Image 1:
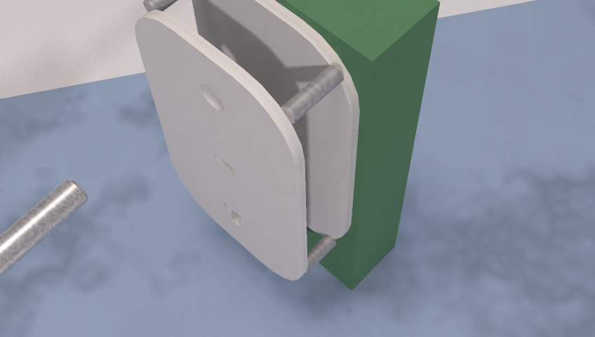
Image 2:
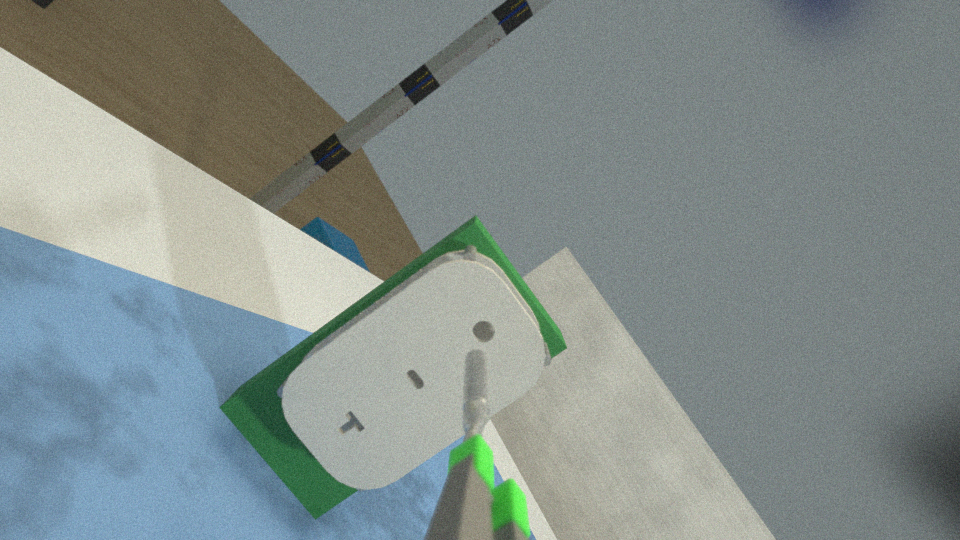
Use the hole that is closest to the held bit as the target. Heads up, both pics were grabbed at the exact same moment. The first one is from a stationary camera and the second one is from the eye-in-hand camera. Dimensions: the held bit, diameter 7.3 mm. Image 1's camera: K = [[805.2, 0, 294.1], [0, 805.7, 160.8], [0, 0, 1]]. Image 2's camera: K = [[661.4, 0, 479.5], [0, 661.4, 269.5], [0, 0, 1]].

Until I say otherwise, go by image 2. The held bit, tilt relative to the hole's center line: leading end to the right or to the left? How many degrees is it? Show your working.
Leading end at (476, 359)
30 mm back along its center line: (476, 398)
If it were straight, that would be at (475, 395)
The difference has a component of 1.3 px to the right
At about 3.61 px/mm, that's 1.3 / 3.61 = 0.4 mm
Its back end leans asin(0.4 / 30) = 1° that way, so its leading end points to the left
Final answer: 1 degree left

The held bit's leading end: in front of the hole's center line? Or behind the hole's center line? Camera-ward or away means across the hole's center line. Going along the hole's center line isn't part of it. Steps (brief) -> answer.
Image 2: leading end at (476, 359), hole at (483, 331)
Image 1: leading end at (79, 188), hole at (212, 97)
Let g be the gap along the axis, d the offset away from image 2's camera, and s the offset to the right in image 2
s ≈ -2.3 mm
In image 2 it looks 8.8 mm out along the axis: 0.29 g + 0.96 d + 0.01 s = 8.8
In image 1 it looks 38.9 mm out along the axis: 0.94 g + 0.03 d - 0.34 s = 38.9
Solving: g = 40.6 mm, d = -3.1 mm
Final answer: in front

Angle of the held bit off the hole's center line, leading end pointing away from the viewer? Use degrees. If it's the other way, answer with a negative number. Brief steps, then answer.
If it were straight, the held bit would be seen about 19° from end-on
It's seen about 21° from end-on
Its back end leans 21 - 19 = 2° away from the viewer, so its leading end points toward the viewer
Final answer: -2
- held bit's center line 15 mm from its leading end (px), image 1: (30, 230)
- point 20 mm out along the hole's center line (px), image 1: (153, 145)
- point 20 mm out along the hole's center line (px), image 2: (483, 348)
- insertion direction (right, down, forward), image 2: [0.01, -0.20, 0.98]
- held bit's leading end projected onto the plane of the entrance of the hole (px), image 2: (477, 323)
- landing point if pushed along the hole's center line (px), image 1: (202, 89)
